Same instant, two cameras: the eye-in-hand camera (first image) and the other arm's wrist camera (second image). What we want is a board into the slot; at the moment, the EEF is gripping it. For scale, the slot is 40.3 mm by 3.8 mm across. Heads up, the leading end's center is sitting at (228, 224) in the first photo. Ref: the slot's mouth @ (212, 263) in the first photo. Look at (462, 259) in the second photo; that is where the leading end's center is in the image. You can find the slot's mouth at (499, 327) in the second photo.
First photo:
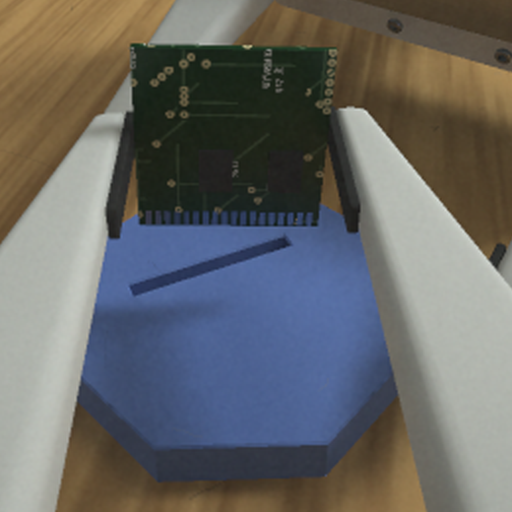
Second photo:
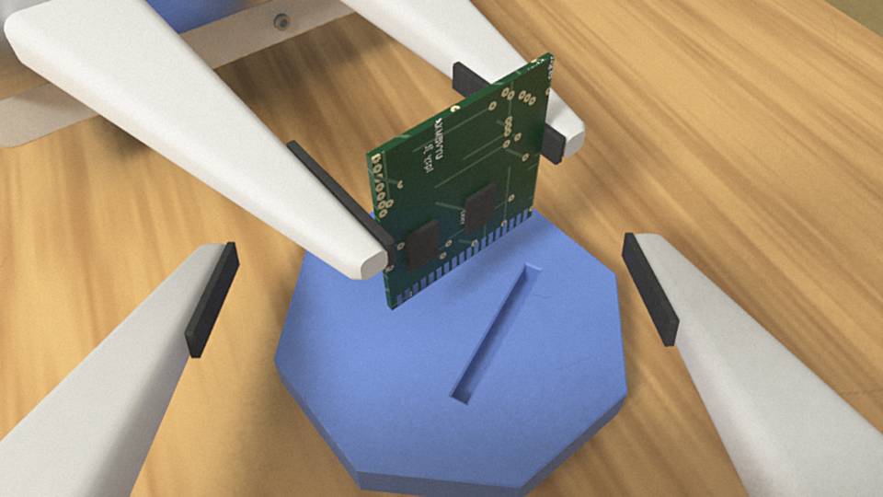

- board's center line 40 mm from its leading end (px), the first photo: (233, 56)
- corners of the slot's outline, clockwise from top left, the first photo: (128, 283), (283, 235), (290, 244), (133, 294)
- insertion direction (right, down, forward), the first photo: [0.02, 0.85, 0.53]
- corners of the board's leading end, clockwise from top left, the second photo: (387, 305), (526, 212), (531, 216), (392, 311)
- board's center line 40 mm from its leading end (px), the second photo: (466, 110)
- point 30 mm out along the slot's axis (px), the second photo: (511, 242)
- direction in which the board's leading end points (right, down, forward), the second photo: [0.02, 0.61, 0.79]
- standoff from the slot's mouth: 19.7 mm
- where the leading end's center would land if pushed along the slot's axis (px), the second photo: (459, 312)
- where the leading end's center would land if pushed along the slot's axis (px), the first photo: (230, 290)
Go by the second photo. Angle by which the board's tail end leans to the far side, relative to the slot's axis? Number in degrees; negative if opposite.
-2
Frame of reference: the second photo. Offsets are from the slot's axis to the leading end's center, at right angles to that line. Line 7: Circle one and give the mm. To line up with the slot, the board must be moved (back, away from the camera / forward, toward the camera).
Forward, toward the camera, 3.0 mm
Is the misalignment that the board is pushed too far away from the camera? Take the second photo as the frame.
Yes
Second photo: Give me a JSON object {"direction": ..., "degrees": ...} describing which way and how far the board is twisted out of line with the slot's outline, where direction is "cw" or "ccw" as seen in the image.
{"direction": "cw", "degrees": 23}
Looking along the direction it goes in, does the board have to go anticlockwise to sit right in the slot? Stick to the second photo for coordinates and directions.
Yes
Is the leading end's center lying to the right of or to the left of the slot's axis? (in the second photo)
left
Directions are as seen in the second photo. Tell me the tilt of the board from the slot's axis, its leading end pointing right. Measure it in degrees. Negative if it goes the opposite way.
1
